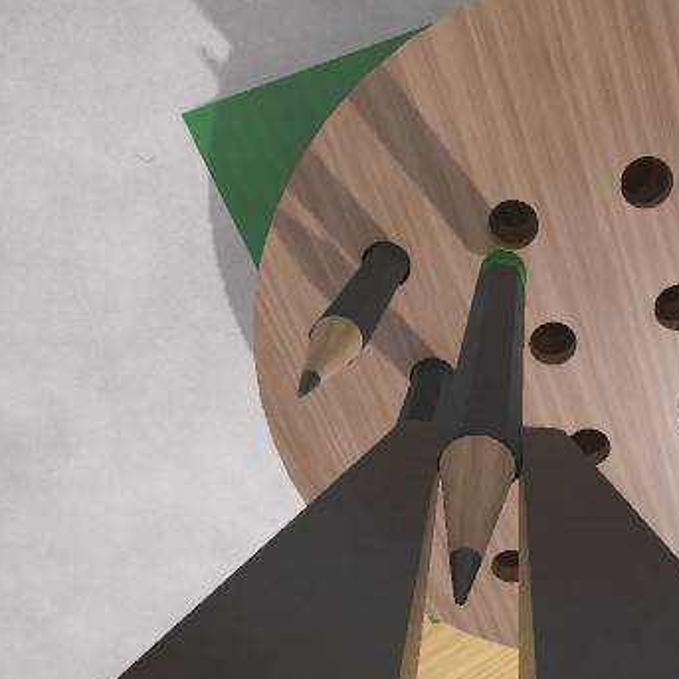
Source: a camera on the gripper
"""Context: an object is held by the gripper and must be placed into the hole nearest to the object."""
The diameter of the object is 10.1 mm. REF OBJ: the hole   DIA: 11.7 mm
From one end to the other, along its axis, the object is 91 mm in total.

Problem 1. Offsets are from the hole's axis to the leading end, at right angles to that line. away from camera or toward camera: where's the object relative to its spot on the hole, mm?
away from camera, 9 mm

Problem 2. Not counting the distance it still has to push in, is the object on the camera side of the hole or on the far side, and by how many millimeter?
On the far side, 9 mm.

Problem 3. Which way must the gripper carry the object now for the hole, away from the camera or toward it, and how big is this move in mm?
Toward the camera, 9 mm.

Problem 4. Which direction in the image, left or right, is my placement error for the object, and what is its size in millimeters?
Left, 1 mm
